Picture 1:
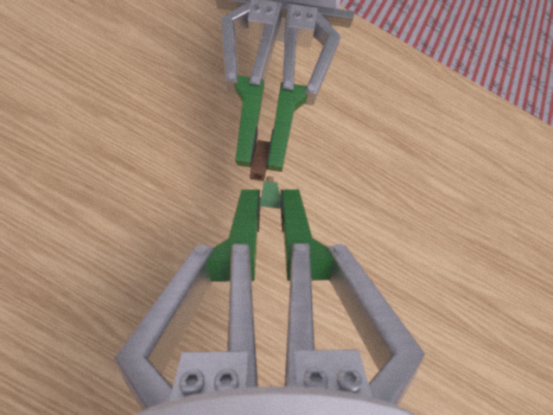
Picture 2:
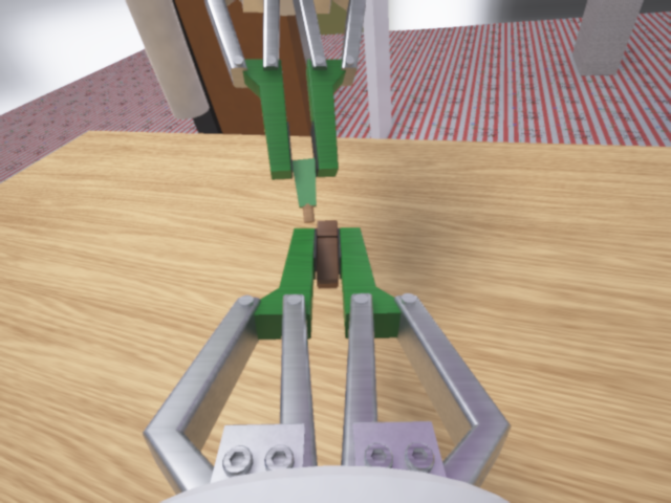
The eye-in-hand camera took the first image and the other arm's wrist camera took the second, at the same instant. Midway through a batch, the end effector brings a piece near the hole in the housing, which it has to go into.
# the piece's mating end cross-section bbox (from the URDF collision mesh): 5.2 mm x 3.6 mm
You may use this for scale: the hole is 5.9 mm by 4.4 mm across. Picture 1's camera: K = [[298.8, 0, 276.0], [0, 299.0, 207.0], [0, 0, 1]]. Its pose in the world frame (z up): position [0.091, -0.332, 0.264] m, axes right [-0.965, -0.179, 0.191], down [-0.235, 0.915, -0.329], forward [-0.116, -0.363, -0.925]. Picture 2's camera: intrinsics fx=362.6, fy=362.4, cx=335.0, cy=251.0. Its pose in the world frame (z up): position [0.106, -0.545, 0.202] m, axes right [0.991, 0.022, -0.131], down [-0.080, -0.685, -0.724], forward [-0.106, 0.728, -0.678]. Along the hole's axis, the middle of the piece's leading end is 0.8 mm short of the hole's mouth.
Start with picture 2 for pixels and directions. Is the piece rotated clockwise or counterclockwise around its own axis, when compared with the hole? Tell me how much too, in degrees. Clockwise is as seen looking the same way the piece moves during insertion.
Unclear from this view: somewhere between 13.0° clockwise and 27.0° counterclockwise. A closer look or another angle would help.
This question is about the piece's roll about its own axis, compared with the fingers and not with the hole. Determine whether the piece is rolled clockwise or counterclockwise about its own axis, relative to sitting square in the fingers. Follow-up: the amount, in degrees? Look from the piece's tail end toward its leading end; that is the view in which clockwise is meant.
Unclear from this view: probably between 19.0° clockwise and 21.0° counterclockwise. A closer look or another angle would help.
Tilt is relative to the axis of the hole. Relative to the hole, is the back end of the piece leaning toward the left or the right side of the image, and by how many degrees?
Toward the left side, 6.0 degrees
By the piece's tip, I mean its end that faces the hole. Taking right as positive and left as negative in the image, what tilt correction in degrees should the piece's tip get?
-6.0°
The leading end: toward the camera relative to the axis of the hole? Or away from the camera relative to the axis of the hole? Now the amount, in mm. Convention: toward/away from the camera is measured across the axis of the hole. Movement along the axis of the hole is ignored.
0 mm
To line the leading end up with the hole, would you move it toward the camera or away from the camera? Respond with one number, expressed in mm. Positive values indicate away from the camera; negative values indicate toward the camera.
0
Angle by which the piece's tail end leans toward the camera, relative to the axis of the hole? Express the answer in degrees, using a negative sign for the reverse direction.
20.0
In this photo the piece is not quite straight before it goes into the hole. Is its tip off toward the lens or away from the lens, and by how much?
Away from the lens, 20.0°
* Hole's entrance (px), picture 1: (257, 176)
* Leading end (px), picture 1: (270, 178)
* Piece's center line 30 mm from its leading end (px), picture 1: (270, 203)
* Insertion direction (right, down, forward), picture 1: [0.11, -0.77, 0.62]
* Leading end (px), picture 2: (309, 222)
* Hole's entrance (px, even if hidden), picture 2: (327, 224)
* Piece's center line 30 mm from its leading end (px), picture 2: (303, 161)
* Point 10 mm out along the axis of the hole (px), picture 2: (327, 207)
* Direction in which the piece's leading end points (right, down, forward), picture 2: [0.11, 0.98, -0.16]
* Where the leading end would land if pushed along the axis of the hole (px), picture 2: (309, 223)
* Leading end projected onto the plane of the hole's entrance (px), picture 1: (270, 177)
